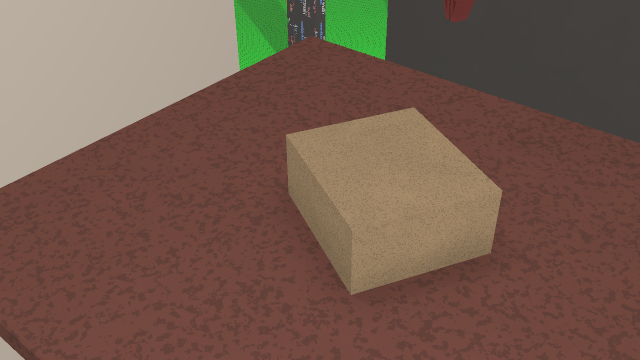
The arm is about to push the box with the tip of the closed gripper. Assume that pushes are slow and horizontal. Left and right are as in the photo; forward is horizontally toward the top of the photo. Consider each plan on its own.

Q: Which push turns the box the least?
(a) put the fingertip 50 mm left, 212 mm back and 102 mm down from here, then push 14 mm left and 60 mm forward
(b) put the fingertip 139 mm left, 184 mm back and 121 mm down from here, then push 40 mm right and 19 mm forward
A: (a)

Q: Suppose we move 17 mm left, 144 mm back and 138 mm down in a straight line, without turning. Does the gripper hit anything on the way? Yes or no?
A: Yes
